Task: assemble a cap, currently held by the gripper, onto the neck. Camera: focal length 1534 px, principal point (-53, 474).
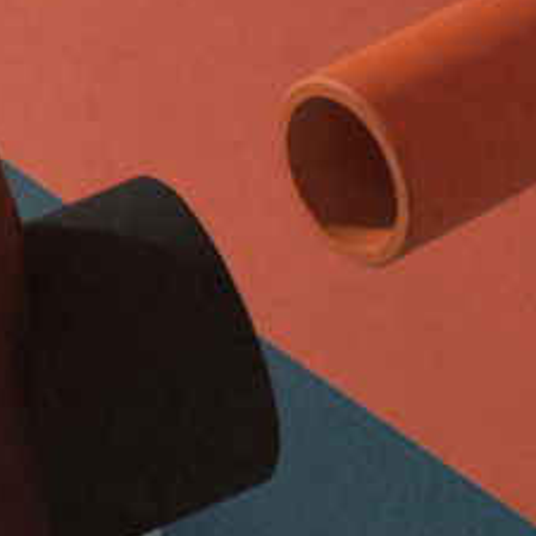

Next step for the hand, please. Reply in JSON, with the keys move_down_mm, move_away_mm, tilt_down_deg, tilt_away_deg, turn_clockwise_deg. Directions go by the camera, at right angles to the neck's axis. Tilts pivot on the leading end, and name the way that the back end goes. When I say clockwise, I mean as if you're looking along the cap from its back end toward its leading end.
{"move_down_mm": -3.7, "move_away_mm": -1.6, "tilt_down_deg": 5, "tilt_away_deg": -10, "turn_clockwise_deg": 0}
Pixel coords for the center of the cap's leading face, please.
(203, 329)
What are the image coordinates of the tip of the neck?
(339, 175)
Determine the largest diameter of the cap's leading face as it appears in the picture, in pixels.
331 px
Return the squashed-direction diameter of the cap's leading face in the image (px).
90 px
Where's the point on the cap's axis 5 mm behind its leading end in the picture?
(114, 366)
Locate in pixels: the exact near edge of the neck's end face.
(392, 145)
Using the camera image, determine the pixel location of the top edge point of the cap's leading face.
(139, 176)
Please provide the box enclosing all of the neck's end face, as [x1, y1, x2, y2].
[274, 78, 411, 268]
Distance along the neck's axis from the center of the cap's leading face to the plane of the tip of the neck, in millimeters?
10.0 mm
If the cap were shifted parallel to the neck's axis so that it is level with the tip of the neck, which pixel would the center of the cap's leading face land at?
(356, 247)
